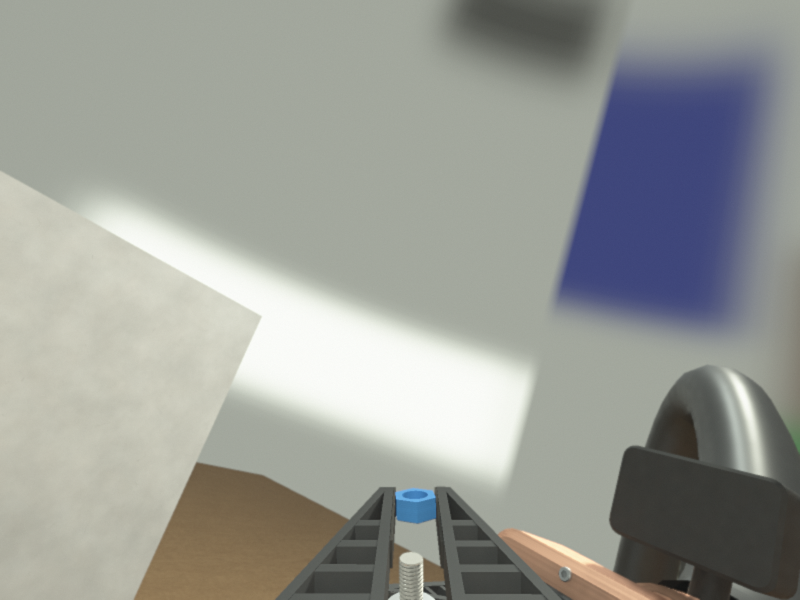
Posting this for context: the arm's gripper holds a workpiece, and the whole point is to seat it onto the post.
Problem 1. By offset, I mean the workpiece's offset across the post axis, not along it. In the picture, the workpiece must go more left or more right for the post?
More left
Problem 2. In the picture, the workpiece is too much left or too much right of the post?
Too much right
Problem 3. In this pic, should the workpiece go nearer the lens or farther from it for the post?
Nearer
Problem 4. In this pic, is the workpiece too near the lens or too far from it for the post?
Too far
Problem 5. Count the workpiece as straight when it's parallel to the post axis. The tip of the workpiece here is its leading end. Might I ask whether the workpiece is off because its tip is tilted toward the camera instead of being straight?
Yes
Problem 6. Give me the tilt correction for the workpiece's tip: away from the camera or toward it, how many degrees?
Away from the camera, 5°
